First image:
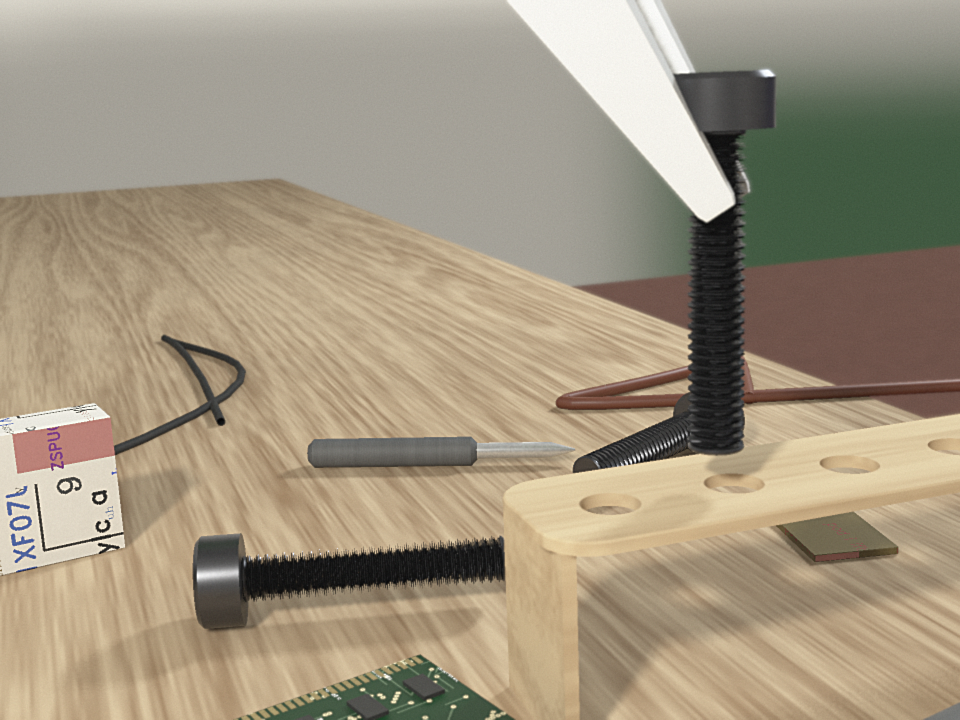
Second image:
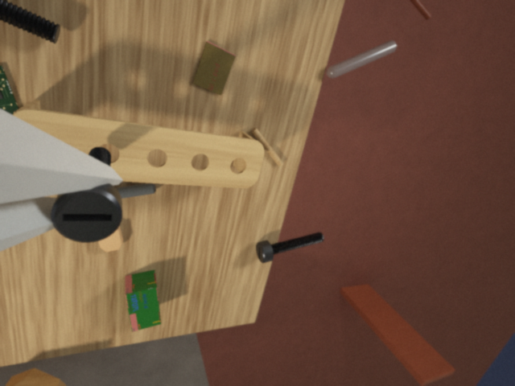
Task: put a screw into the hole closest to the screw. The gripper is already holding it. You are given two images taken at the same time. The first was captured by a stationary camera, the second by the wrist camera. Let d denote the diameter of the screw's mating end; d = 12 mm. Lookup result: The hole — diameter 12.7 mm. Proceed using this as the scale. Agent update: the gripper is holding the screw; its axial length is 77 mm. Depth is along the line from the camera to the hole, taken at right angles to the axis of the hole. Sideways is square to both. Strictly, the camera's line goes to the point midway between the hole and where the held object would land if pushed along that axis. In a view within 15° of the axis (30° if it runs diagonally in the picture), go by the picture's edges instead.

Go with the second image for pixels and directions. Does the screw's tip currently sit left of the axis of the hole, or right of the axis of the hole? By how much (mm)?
4.0 mm left
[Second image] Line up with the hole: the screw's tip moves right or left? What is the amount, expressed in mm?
4.0 mm right
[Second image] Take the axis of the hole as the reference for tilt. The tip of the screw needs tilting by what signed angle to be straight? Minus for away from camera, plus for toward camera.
+2°
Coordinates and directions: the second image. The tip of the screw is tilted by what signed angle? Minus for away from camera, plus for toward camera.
-2°
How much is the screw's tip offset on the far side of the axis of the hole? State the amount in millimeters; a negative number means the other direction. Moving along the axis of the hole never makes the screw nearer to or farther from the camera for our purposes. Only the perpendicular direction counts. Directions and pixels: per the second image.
-0.4
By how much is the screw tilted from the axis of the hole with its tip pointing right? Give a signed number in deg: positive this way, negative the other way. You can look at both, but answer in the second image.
0
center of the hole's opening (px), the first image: (734, 483)
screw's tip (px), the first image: (715, 448)
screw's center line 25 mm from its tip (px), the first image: (716, 331)
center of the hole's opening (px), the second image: (108, 153)
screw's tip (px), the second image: (100, 156)
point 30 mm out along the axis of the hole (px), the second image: (105, 171)
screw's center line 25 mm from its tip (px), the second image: (97, 170)
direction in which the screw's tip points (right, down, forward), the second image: [-0.39, -0.39, 0.84]
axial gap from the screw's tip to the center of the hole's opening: 8.1 mm
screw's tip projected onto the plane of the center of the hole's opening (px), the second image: (100, 151)
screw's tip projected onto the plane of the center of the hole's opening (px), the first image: (715, 484)
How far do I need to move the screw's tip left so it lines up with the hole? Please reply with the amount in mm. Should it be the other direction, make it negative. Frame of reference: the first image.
-3.8
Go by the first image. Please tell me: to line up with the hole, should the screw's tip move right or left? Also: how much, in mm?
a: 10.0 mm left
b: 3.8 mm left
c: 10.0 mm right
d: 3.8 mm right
d
